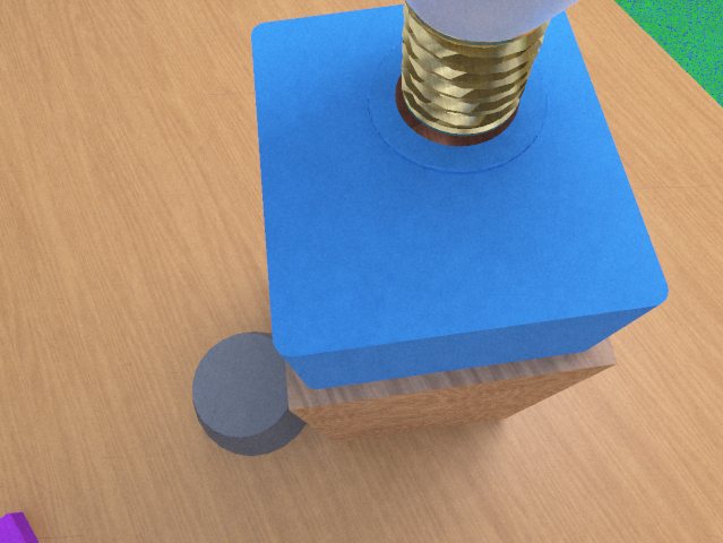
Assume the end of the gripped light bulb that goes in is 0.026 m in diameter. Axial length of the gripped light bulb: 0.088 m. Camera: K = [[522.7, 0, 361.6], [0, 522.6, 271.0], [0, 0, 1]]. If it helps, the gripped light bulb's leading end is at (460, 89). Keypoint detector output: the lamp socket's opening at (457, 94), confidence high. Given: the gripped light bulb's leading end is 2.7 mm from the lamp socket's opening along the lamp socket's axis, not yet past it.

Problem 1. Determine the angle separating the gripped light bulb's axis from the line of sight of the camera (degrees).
41°
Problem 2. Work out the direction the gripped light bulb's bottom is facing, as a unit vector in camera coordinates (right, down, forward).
[0.04, 0.37, 0.93]
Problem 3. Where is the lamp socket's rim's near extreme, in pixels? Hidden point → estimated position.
(447, 145)
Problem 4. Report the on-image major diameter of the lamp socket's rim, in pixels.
124 px
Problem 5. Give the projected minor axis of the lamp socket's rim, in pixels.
99 px
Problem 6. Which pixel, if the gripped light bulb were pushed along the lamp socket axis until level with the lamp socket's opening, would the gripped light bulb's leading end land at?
(458, 97)
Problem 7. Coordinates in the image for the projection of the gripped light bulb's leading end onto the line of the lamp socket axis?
(458, 85)
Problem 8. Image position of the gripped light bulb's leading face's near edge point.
(451, 134)
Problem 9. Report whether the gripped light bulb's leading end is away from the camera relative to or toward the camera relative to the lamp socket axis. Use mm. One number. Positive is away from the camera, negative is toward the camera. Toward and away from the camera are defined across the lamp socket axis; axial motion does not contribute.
-1
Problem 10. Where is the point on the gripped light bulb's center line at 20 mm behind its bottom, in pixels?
(475, 11)
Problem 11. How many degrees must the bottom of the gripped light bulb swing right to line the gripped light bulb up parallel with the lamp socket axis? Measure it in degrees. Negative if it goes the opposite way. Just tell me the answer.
0
